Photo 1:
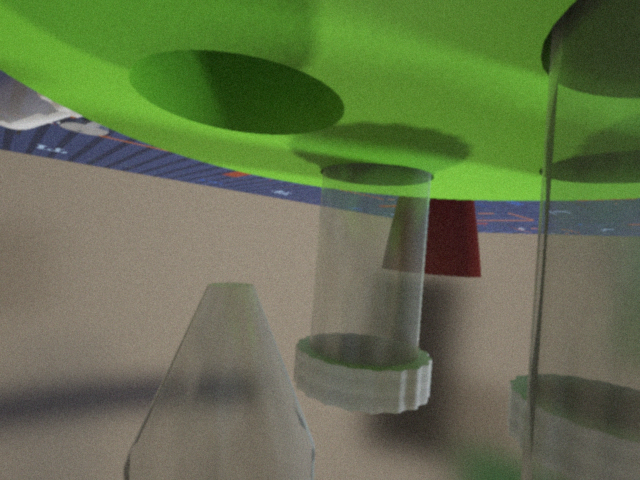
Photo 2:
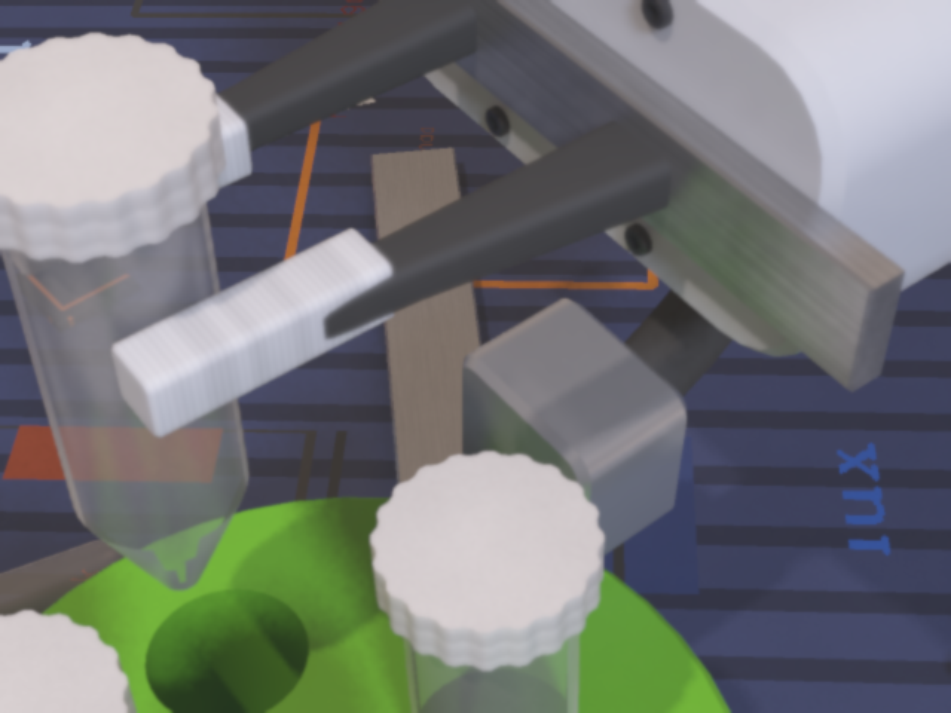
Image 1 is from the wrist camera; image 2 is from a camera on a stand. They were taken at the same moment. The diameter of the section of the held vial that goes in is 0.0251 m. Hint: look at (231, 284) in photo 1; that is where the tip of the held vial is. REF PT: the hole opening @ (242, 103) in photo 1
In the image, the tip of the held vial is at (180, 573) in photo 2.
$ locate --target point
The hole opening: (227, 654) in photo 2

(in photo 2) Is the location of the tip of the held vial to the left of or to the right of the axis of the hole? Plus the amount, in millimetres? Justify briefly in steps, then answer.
Tip at (180, 573), hole at (227, 654)
Gap along the axis ≈ 23.9 mm
Pushed straight in, it lands at (203, 666)
Its miss has a component of 25.7 px left
Scale that way ≈ 6.31 px/mm
Offset = 25.7 / 6.31 = 4.1 mm
Answer: 4.1 mm left
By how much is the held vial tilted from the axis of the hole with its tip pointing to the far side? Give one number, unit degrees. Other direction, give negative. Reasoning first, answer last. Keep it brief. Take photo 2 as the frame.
If it were straight, the held vial would be seen about 40° from end-on
It's seen about 37° from end-on
Its tail end leans 40 - 37 = 3° to the near side, so its tip points to the far side
Answer: 3
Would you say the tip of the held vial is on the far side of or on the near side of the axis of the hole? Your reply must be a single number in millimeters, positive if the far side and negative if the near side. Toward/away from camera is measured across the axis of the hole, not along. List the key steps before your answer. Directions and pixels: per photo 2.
Photo 2: tip at (180, 573), hole at (227, 654)
Photo 1: tip at (231, 284), hole at (242, 103)
Let g be the gap along the axis, d the offset away from photo 2's camera, and s the offset to the right in photo 2
s ≈ -4.1 mm
In photo 2 it looks 13.4 mm out along the axis: 0.6 g + 0.8 d + 0.01 s = 13.4
In photo 1 it looks 24.0 mm out along the axis: 0.94 g - 0.05 d - 0.33 s = 24.0
Solving: g = 24.0 mm, d = -1.2 mm
Answer: -1.2
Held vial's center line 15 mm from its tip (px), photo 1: (227, 392)
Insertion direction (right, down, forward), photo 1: [0.08, -1.00, 0.02]
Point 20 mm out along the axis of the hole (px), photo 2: (209, 577)
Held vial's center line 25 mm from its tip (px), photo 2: (157, 468)
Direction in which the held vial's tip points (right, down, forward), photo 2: [0.01, 0.69, 0.73]
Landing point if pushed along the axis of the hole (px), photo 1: (245, 114)
